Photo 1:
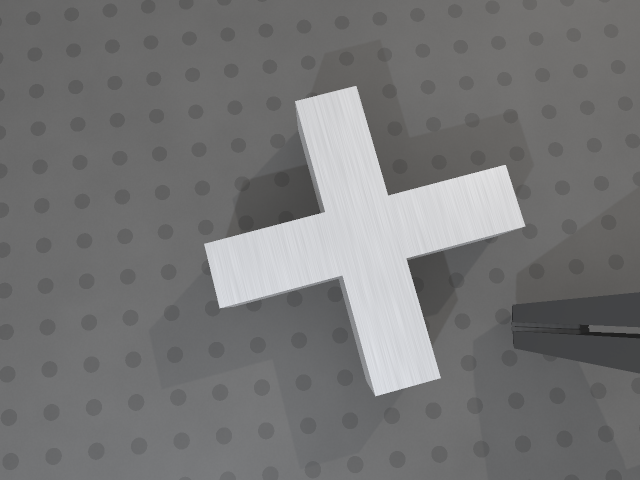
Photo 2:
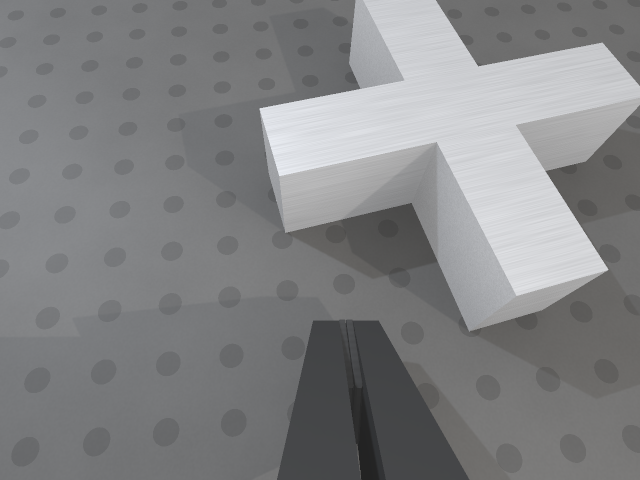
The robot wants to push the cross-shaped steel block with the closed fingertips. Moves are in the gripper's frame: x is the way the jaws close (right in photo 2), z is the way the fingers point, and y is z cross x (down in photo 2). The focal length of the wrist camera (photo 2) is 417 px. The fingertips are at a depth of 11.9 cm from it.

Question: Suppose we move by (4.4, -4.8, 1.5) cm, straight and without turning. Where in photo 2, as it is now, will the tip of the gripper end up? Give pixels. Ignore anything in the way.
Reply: (507, 167)

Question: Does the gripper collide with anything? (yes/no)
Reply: yes

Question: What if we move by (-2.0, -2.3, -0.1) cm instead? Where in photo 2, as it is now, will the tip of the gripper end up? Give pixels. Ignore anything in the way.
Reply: (272, 275)

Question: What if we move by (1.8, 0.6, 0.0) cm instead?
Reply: (403, 362)

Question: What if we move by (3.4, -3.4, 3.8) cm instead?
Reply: (439, 192)
